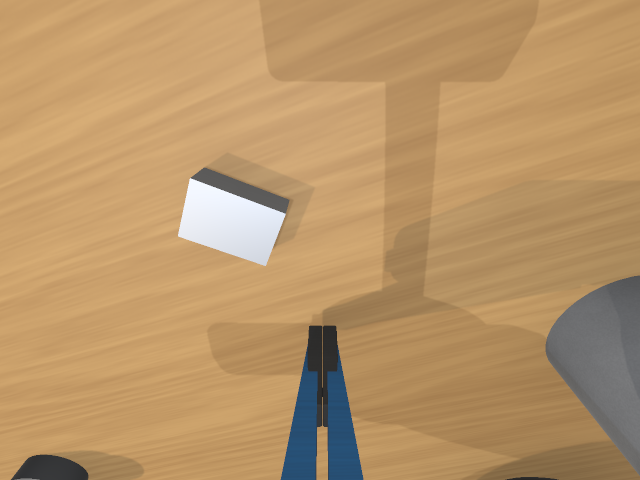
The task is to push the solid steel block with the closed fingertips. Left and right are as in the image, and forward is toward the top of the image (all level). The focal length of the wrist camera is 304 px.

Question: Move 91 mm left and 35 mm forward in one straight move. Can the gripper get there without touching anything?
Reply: Yes.
